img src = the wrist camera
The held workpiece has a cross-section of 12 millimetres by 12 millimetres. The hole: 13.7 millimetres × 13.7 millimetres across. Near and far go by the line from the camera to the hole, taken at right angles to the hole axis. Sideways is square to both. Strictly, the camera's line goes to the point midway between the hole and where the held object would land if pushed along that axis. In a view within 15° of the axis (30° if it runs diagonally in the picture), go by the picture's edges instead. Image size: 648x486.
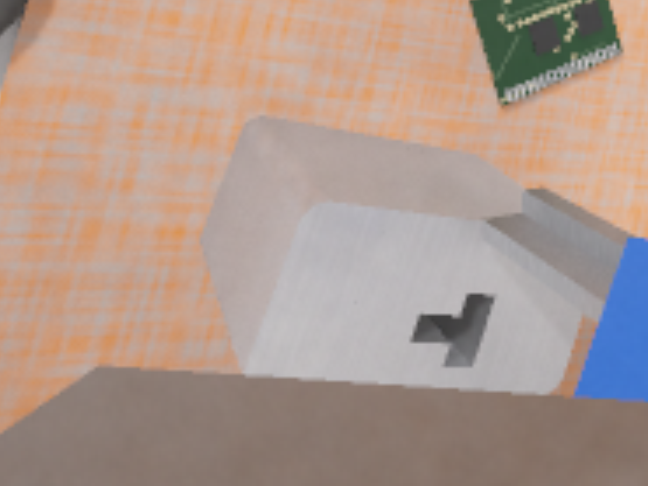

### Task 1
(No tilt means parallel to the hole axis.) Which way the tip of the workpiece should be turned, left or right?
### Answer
It should be turned to the right.
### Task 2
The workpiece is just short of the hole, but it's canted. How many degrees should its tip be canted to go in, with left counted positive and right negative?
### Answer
-2.7°
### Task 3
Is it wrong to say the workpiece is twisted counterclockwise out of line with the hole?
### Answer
No
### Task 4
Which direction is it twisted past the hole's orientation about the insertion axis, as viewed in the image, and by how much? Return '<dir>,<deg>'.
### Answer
counterclockwise,15.6
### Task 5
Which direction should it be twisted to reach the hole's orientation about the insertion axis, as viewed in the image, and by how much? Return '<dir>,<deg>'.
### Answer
clockwise,15.6
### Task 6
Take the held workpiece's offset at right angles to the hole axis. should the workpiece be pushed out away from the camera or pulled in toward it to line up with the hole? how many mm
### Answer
pushed out away from the camera, 9.6 mm
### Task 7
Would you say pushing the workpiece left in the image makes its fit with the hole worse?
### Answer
No
